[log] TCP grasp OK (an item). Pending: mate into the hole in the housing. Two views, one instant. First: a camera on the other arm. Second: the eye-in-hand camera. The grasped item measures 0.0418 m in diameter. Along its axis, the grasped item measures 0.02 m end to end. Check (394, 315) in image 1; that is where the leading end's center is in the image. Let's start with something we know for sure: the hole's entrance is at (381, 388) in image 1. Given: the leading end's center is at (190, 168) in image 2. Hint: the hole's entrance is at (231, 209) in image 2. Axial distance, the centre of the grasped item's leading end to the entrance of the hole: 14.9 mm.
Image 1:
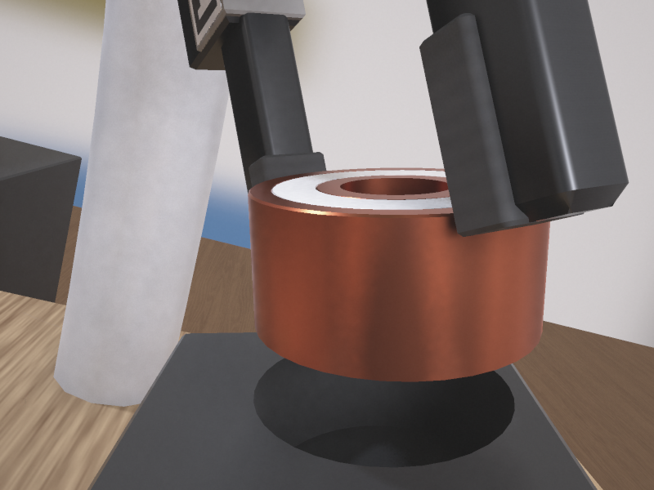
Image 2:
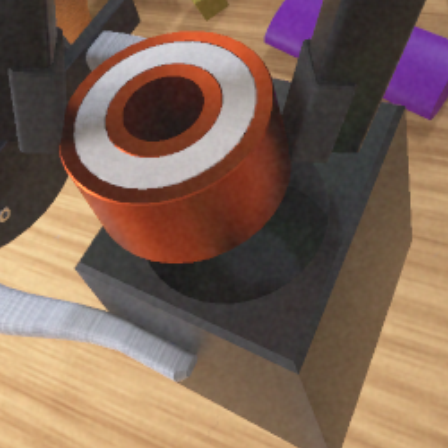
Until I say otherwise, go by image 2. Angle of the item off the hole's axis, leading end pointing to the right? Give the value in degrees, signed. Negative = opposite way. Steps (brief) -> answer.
Leading end at (190, 168)
10 mm back along its center line: (176, 139)
If it were straight, that would be at (176, 139)
The difference has a component of 0.0 px to the left
At about 5.1 px/mm, that's 0.0 / 5.1 = 0.0 mm
Its back end leans asin(0.0 / 10) = 0° that way
So: 0
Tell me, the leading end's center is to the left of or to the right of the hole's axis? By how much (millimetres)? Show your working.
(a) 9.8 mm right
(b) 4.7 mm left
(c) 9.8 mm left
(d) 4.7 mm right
Leading end at (190, 168), hole at (231, 209)
Gap along the axis ≈ 14.9 mm
Pushed straight in, it lands at (207, 207)
Its miss has a component of 21.3 px to the left
Scale that way ≈ 4.54 px/mm
Offset = 21.3 / 4.54 = 4.7 mm
So: b
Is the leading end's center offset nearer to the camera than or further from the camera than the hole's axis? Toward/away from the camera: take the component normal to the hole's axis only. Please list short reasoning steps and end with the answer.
Image 2: leading end at (190, 168), hole at (231, 209)
Image 1: leading end at (394, 315), hole at (381, 388)
Let g be the gap along the axis, d the offset away from image 2's camera, and s the offset to the right in image 2
s ≈ -4.7 mm
In image 2 it looks 10.6 mm out along the axis: 0.56 g + 0.83 d + 0.02 s = 10.6
In image 1 it looks 10.7 mm out along the axis: 0.88 g - 0.37 d + 0.29 s = 10.7
Solving: g = 14.9 mm, d = 2.8 mm
So: further
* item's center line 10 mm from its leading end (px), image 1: (395, 251)
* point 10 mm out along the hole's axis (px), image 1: (381, 332)
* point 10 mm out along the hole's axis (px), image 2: (220, 183)
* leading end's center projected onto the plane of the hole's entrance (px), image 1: (393, 405)
